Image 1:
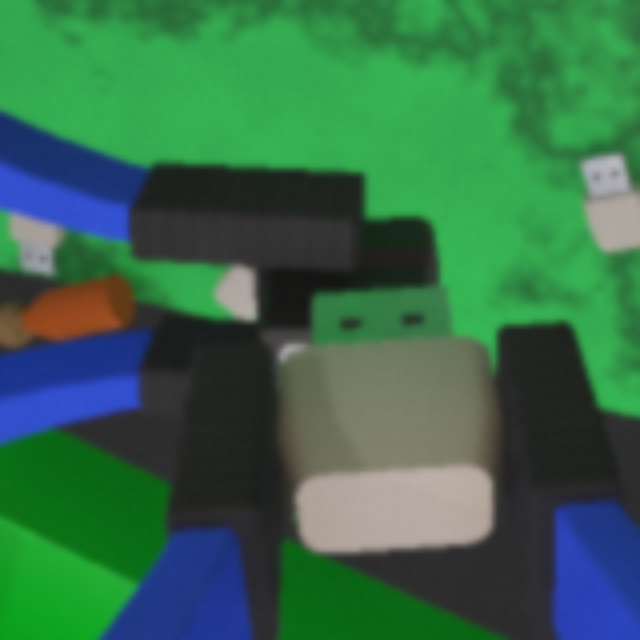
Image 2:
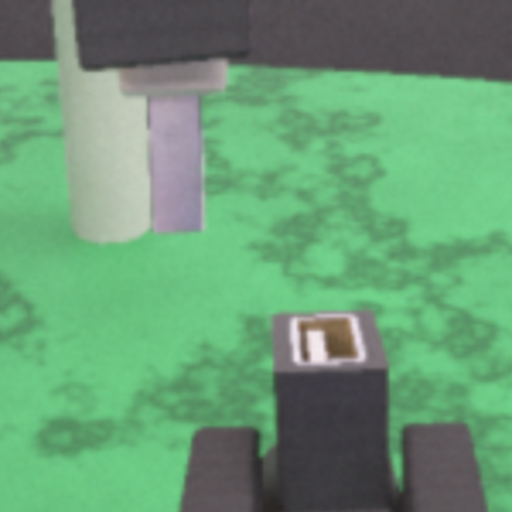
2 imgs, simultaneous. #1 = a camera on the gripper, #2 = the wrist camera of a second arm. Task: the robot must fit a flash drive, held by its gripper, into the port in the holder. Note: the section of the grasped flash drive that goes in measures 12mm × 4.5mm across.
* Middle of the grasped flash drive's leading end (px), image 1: [381, 310]
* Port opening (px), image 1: [349, 370]
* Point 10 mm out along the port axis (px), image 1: [350, 424]
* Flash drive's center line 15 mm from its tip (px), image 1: [387, 403]
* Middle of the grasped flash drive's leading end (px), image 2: [179, 219]
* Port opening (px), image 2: [326, 338]
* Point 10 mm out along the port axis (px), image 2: [323, 230]
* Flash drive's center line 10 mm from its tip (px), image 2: [175, 108]
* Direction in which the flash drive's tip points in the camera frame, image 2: [0.00, 0.93, 0.38]
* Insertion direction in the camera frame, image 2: [0.03, 0.92, 0.38]
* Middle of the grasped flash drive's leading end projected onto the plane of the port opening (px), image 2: [186, 334]
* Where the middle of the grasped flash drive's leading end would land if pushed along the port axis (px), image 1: [377, 256]
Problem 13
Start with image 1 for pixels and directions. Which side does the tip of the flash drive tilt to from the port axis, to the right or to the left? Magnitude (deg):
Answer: 0°
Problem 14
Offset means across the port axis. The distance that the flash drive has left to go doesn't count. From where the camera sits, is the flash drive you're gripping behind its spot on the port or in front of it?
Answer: In front
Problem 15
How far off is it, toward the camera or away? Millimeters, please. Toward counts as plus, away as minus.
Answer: +12.7 mm
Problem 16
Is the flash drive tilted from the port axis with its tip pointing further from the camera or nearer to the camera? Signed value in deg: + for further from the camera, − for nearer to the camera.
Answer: -1
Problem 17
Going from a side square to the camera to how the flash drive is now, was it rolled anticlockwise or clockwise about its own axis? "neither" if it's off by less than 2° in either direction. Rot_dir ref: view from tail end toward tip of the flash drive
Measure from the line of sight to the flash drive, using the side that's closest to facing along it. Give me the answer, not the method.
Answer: neither
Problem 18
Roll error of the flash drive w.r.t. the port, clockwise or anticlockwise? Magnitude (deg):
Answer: 3° anticlockwise
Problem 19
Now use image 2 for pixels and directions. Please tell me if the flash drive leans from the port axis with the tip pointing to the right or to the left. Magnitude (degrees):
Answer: 1° left
